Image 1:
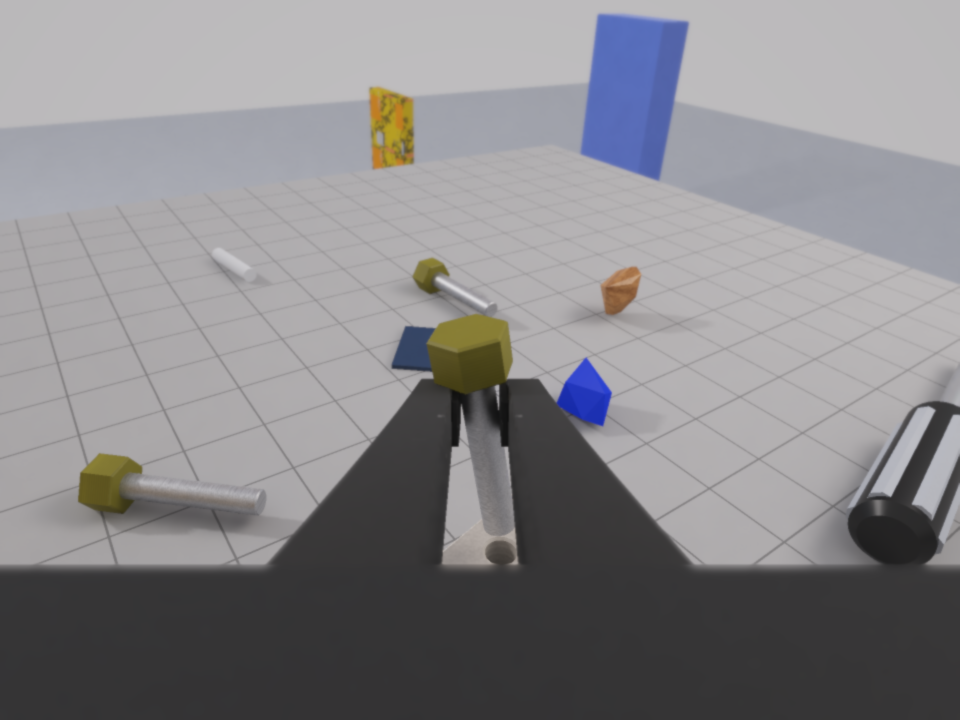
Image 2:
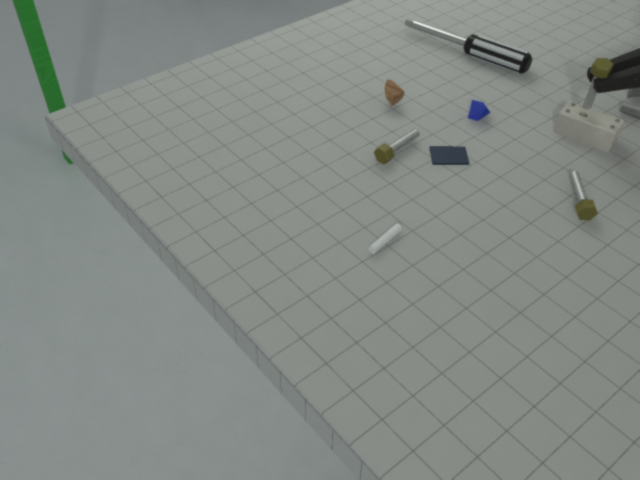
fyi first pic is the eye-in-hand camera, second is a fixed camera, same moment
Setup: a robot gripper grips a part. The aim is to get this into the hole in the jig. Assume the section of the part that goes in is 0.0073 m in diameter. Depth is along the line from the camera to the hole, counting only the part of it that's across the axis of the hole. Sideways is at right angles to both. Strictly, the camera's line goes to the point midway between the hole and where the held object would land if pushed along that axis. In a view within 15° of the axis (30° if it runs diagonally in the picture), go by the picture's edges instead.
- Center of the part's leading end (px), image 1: (499, 526)
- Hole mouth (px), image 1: (501, 550)
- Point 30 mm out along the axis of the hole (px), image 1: (509, 451)
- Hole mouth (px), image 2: (584, 114)
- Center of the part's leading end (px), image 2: (586, 107)
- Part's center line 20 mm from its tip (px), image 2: (593, 90)
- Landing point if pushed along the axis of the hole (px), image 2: (584, 114)
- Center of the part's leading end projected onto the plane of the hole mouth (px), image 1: (497, 550)
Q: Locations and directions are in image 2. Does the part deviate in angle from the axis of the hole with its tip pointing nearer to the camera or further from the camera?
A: Further
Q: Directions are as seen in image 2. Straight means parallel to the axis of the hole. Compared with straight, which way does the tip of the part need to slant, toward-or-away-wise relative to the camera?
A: Toward the camera
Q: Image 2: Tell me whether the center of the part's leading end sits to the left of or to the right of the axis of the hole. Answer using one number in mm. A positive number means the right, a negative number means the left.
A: 0.4
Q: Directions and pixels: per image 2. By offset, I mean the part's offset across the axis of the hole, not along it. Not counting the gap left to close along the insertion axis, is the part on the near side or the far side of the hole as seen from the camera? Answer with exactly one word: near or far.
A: near
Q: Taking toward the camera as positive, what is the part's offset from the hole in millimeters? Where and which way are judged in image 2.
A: 0.7 mm
